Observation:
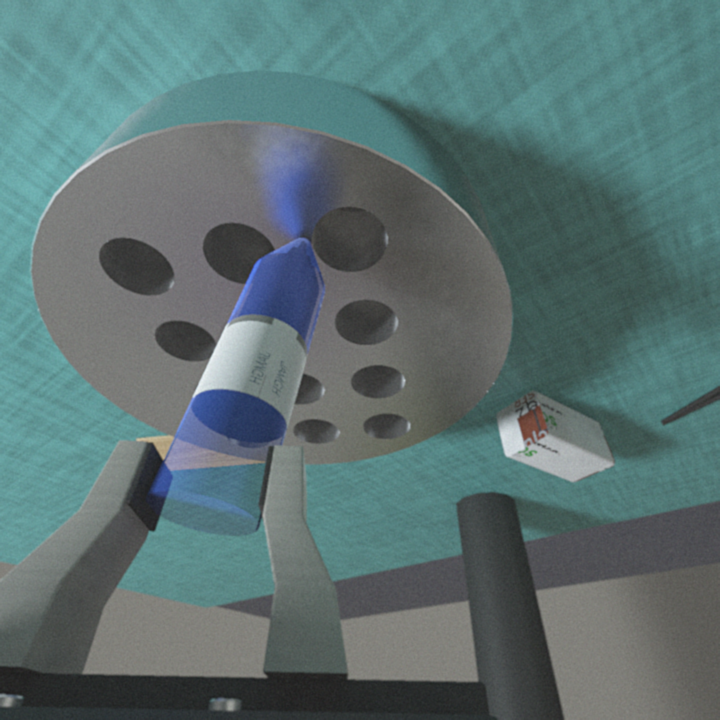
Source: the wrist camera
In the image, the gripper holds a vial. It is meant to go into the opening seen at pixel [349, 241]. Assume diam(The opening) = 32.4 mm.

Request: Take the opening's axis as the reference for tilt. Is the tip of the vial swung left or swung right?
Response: It's swung right.
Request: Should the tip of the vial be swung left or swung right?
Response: It should be swung left.
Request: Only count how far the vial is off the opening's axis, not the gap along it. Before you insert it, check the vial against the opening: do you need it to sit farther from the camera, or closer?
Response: Closer
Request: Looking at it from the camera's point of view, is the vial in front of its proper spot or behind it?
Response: behind
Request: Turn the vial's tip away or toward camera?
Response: away
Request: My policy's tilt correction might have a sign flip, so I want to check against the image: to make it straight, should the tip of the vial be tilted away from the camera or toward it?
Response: The tip should be tilted away from the camera.
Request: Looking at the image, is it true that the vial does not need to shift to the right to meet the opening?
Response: No
